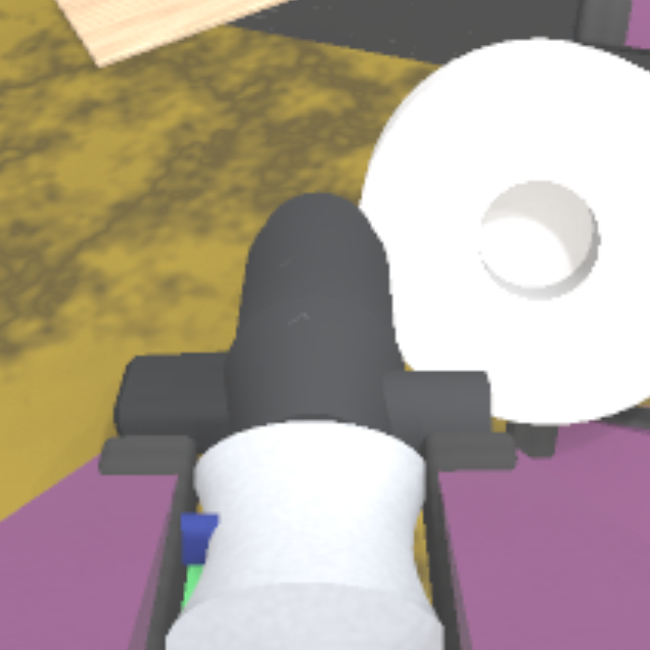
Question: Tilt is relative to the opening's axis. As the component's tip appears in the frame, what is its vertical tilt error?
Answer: Tip tilted up
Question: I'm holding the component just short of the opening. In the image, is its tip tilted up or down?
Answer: Up
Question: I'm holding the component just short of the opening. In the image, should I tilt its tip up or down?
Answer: Down
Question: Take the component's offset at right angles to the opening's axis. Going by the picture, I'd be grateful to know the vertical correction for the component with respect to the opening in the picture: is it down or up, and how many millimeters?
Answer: Down, 2.0 mm
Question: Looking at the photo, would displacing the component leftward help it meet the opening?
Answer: No
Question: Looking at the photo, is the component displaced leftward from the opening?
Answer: Yes
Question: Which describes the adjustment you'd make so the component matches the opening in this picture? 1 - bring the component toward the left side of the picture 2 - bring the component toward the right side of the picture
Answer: 2
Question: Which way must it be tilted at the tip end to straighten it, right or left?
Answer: right
